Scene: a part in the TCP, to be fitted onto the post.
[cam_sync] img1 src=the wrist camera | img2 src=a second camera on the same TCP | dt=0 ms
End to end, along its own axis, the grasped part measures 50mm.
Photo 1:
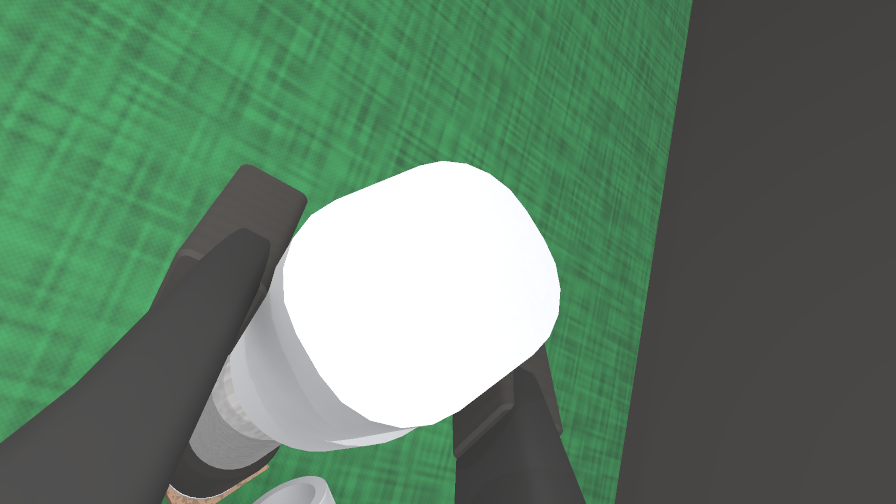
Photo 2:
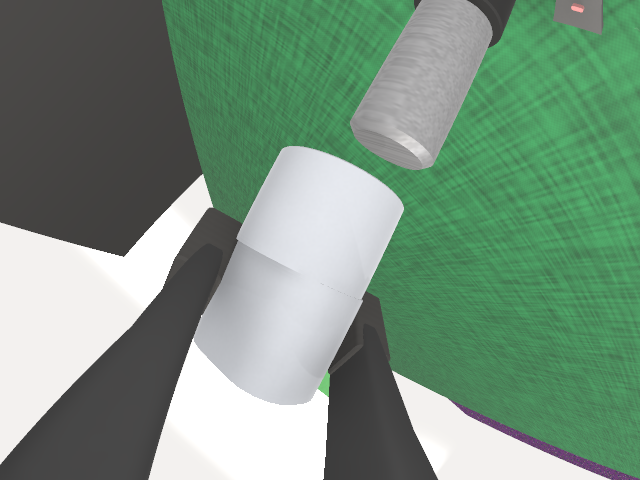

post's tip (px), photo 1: (274, 378)
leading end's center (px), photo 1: (323, 358)
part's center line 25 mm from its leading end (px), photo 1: (366, 329)
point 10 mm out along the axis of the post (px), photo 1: (286, 364)
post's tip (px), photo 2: (387, 150)
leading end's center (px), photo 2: (342, 181)
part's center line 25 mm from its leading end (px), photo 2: (295, 274)
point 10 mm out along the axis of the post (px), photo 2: (369, 185)
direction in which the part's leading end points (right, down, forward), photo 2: [0.44, -0.90, 0.02]
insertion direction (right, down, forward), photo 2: [0.47, -0.88, -0.09]
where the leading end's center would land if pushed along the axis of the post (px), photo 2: (364, 139)
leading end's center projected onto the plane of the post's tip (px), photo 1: (306, 375)
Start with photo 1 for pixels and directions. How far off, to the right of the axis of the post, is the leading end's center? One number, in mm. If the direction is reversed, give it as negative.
+6.2
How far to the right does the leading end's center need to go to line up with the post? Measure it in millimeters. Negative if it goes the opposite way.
-6.2
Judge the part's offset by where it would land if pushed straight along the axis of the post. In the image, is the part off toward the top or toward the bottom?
Top
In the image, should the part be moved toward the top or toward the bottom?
Bottom
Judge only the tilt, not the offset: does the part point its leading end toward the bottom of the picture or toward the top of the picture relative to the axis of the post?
up
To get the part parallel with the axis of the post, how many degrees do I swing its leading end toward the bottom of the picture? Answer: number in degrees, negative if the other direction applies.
+6.6
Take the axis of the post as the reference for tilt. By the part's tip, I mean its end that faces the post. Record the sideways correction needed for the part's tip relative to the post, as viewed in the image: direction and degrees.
Left, 1.6°
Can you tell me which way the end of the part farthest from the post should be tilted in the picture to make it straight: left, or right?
Right
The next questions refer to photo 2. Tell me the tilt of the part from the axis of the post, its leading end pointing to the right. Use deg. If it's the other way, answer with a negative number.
-1.7
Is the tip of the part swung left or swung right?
It's swung left.
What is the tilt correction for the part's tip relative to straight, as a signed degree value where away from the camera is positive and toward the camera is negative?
-6.6°
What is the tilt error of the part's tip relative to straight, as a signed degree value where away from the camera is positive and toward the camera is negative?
+6.6°
